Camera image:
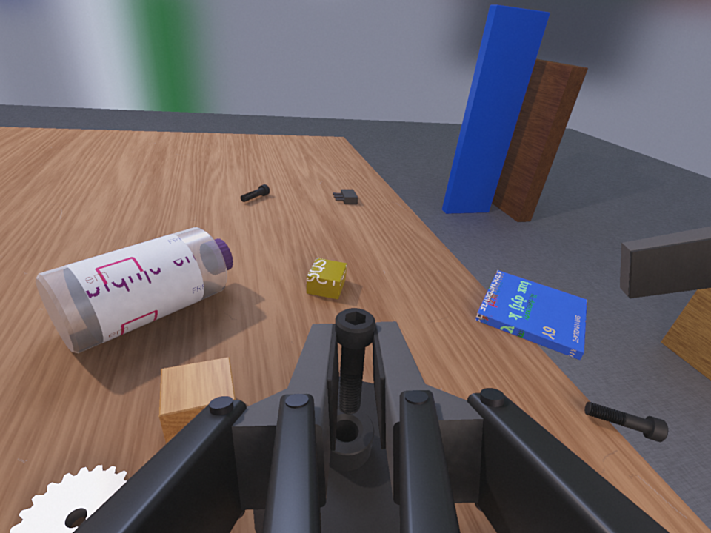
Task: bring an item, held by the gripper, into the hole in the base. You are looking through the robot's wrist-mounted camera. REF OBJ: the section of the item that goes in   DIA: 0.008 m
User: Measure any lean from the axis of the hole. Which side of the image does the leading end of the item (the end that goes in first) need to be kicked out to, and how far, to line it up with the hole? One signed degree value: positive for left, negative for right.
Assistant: 3°
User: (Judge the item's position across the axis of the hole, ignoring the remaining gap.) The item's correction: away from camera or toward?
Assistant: Toward the camera.
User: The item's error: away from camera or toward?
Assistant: Away from the camera.
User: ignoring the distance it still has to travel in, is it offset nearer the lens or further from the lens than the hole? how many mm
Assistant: further from the lens, 1.3 mm
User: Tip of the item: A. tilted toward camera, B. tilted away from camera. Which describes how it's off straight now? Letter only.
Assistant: A
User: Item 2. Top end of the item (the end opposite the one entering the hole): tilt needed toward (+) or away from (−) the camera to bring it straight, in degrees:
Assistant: 2°
